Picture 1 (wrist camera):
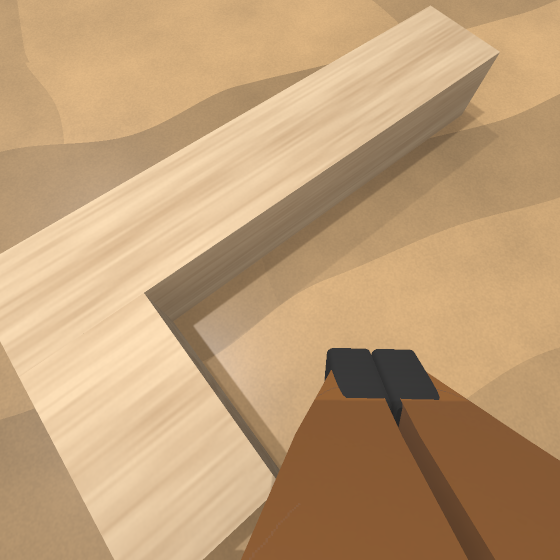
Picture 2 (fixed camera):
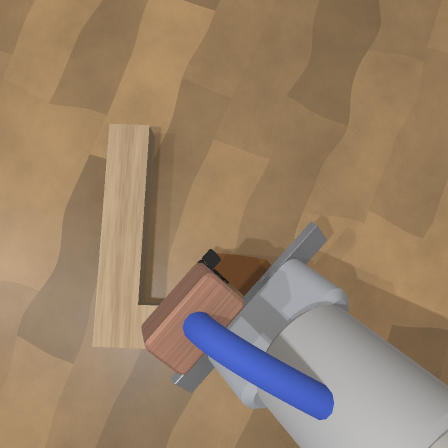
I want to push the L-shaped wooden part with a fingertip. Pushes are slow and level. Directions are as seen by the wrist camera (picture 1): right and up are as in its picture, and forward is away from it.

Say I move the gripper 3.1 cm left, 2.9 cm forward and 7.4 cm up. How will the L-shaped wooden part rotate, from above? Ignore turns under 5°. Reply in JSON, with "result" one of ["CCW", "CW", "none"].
{"result": "CCW"}
